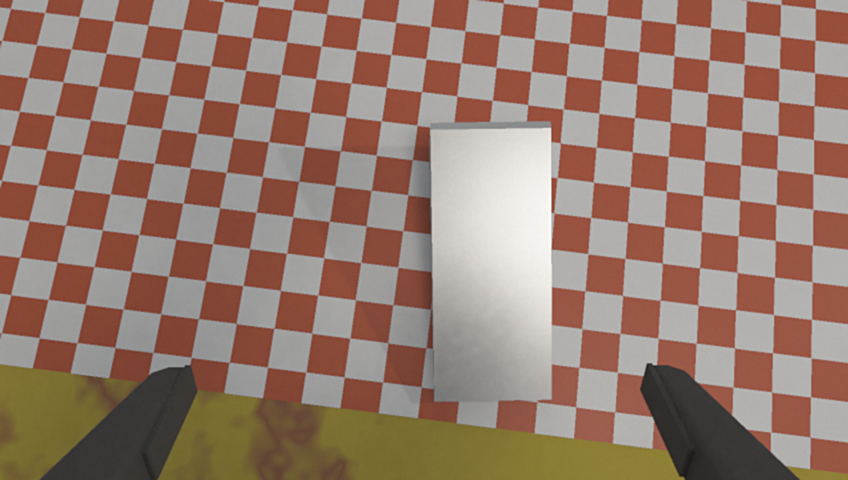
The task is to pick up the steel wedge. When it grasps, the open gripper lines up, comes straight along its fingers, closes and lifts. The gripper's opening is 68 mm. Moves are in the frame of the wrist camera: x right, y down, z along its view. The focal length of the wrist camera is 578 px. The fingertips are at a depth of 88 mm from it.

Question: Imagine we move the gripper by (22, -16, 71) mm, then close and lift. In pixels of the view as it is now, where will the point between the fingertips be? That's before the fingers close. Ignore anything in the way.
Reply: (502, 256)

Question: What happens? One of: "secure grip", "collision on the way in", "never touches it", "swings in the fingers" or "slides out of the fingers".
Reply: never touches it

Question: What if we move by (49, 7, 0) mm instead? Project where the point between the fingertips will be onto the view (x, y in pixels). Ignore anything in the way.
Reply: (739, 423)

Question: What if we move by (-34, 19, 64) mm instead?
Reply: (290, 390)

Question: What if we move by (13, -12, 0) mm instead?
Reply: (503, 300)

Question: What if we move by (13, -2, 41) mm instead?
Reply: (481, 324)

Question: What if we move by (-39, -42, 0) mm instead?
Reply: (164, 99)

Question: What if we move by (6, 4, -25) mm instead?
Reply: (470, 469)

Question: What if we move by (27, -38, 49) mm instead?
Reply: (537, 169)
